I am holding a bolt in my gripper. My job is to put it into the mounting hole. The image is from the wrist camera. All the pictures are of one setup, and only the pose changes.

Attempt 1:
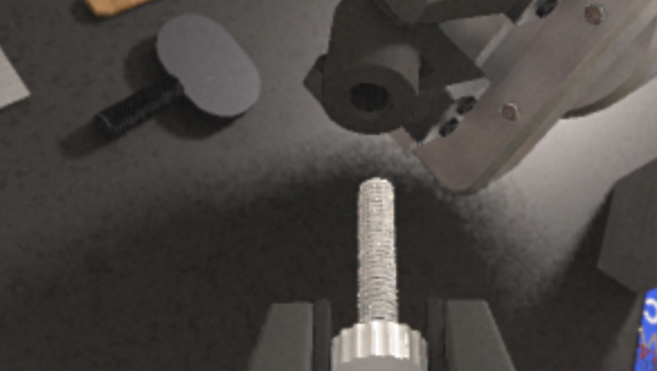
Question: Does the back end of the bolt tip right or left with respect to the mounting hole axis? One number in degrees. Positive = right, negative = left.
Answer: 4.4
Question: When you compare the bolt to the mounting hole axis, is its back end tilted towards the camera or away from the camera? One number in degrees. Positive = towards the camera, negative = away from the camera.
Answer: 0.5
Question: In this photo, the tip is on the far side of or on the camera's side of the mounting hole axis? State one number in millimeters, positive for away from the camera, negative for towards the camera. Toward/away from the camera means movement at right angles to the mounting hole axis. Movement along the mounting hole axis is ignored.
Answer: 3
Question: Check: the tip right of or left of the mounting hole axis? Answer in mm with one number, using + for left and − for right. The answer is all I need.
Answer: -3
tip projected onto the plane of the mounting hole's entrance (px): [382, 112]
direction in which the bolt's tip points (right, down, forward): [-0.01, -0.65, 0.76]

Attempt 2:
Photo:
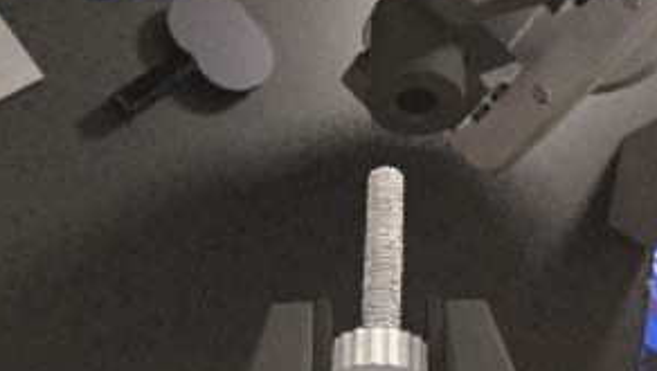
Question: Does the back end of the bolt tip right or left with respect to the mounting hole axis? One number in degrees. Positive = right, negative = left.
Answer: -0.3
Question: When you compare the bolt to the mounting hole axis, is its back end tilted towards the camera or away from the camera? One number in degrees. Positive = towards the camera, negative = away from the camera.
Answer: -2.0
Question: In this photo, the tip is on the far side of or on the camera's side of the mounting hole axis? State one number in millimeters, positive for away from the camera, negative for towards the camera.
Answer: -1
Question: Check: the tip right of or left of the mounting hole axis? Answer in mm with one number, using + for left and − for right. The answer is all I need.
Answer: 5
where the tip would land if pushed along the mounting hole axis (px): [388, 101]
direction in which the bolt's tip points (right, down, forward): [0.04, -0.73, 0.68]

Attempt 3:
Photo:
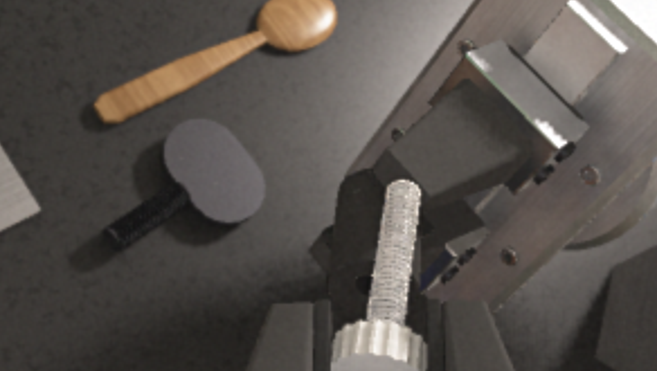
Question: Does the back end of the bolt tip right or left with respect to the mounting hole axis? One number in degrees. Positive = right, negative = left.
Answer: -3.8
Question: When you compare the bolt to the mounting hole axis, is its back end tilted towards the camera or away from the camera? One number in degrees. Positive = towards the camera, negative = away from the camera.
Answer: -0.1
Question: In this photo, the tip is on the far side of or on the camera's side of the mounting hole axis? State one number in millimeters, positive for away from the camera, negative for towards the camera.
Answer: -30
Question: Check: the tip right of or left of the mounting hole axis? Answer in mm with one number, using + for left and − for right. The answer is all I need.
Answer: -4
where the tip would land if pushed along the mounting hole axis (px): [403, 189]
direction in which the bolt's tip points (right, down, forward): [0.13, -0.64, 0.76]

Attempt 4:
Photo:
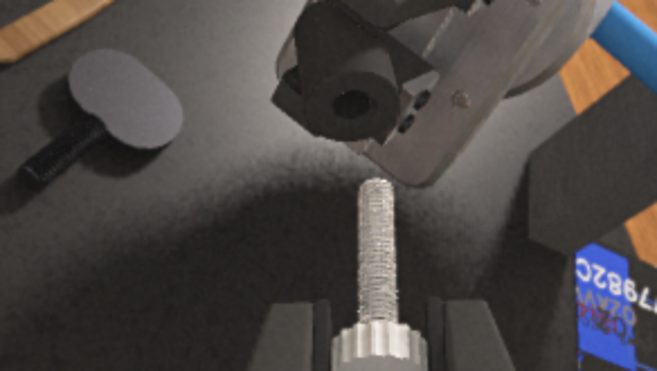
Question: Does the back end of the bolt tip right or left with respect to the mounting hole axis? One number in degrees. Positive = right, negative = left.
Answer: -7.8
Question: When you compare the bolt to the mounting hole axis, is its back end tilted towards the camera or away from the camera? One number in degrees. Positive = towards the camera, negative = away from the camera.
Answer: 1.1
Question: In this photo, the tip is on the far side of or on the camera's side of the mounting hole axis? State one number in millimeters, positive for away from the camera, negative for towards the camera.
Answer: 1
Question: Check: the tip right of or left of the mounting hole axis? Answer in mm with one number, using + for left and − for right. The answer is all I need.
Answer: -1
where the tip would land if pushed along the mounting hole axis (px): [360, 112]
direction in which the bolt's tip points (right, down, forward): [-0.01, -0.65, 0.76]
